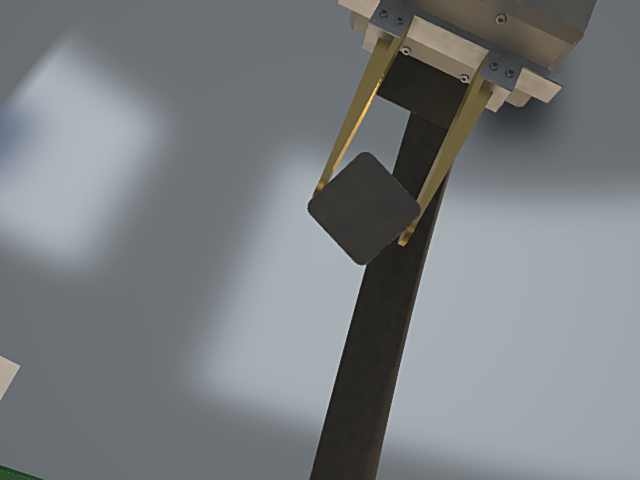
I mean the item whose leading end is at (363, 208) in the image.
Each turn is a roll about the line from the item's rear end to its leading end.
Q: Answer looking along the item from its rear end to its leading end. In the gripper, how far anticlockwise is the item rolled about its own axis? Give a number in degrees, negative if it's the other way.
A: 20.5
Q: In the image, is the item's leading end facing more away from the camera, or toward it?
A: toward
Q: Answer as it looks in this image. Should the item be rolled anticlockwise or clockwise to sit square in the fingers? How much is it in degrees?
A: anticlockwise, 20.5°
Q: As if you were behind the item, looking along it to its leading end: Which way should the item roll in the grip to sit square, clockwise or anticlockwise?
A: clockwise
